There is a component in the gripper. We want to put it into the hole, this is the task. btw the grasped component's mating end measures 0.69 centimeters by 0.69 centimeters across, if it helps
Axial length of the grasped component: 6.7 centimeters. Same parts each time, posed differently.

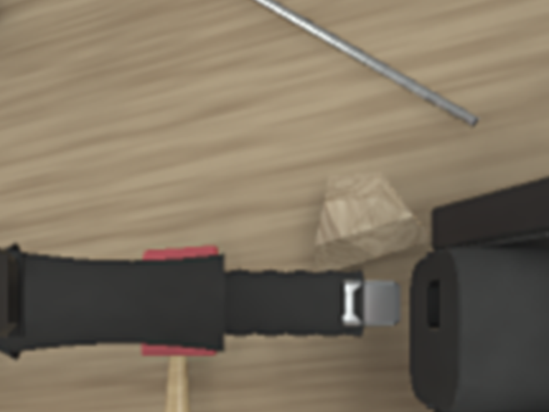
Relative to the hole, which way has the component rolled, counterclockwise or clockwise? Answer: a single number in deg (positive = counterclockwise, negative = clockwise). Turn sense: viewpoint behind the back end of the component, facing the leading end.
0

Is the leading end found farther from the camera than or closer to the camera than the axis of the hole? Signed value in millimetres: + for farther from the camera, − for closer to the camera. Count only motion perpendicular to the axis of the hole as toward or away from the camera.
-1.5

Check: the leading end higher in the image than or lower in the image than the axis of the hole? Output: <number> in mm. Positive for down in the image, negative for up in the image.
-0.1

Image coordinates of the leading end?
[396, 304]

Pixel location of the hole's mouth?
[433, 304]

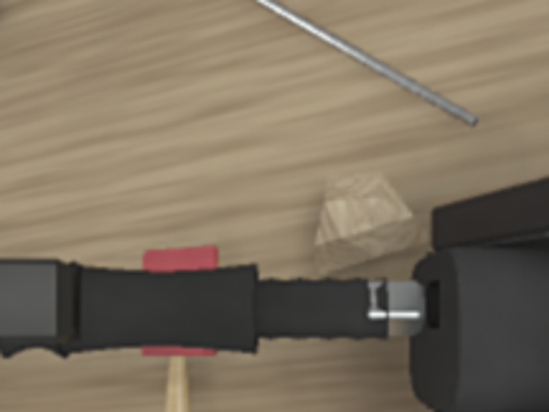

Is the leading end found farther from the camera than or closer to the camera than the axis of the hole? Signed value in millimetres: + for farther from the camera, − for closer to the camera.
2.2

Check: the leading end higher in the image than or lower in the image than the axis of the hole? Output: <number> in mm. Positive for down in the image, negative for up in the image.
0.7

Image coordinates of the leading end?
[421, 308]

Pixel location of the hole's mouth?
[433, 304]

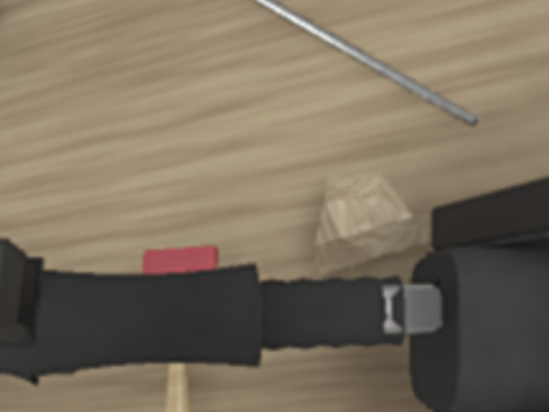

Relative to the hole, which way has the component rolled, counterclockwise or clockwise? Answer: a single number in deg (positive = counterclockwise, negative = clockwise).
3

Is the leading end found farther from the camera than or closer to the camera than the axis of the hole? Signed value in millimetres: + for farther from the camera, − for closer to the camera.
-6.3

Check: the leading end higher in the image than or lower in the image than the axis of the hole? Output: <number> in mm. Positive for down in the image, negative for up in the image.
0.8

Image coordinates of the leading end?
[434, 309]

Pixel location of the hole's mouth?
[433, 304]

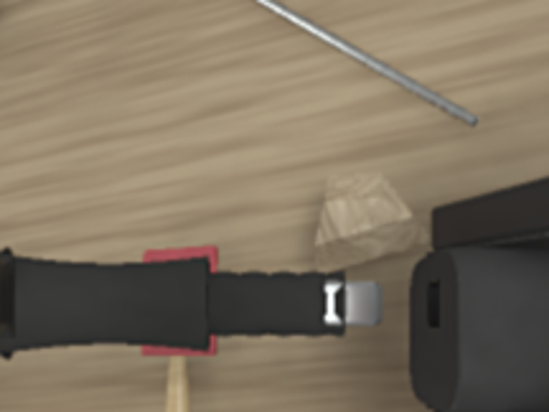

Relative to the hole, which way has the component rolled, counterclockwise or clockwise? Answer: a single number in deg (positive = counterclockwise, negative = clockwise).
0

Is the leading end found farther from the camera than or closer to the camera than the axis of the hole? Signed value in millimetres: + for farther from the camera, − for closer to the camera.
0.0

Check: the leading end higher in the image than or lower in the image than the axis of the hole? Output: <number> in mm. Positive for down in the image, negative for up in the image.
0.0

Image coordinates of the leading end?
[378, 304]

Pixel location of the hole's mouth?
[433, 304]

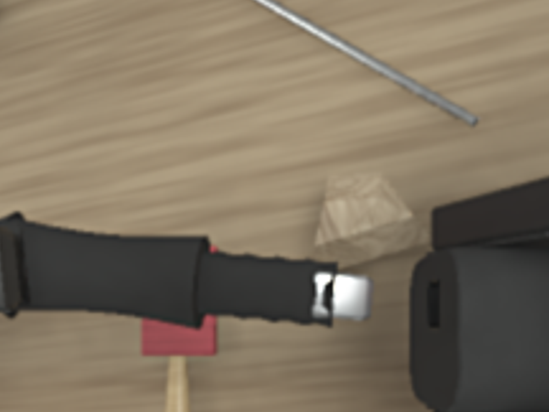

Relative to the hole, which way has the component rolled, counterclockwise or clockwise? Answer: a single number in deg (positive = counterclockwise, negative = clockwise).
-5

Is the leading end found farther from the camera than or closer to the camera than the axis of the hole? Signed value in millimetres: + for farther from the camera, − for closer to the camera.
-1.7

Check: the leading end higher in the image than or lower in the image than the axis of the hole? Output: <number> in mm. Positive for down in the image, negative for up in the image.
-0.9

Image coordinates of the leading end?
[371, 298]

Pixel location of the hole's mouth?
[433, 304]

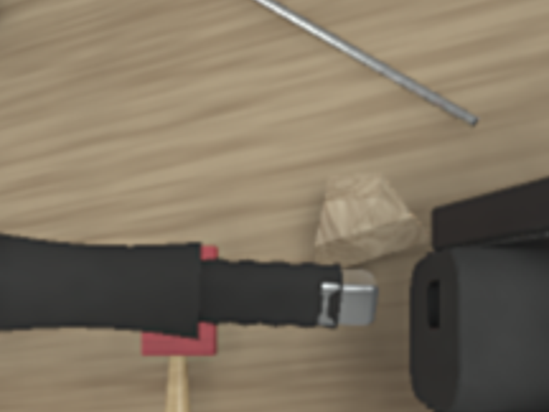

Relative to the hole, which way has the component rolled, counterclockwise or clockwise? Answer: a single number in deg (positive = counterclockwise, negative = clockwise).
-27

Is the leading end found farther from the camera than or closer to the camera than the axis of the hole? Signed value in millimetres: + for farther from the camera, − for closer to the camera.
-1.7

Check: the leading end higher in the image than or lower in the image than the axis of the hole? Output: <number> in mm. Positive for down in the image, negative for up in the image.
-0.9

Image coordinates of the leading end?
[373, 298]

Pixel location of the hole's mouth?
[433, 304]

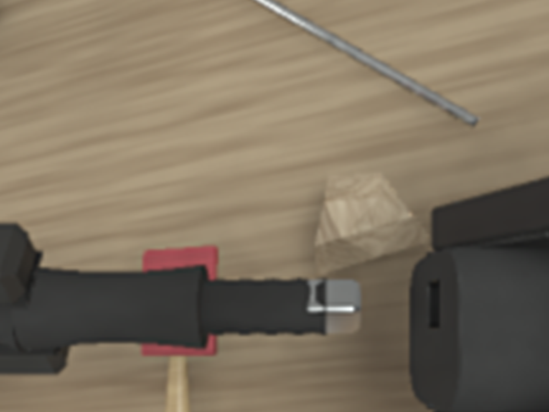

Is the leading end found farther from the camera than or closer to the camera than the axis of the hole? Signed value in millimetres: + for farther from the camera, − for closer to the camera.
8.9

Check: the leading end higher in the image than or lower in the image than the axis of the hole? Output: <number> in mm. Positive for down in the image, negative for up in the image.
0.3

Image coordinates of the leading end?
[359, 306]

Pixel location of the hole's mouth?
[433, 304]
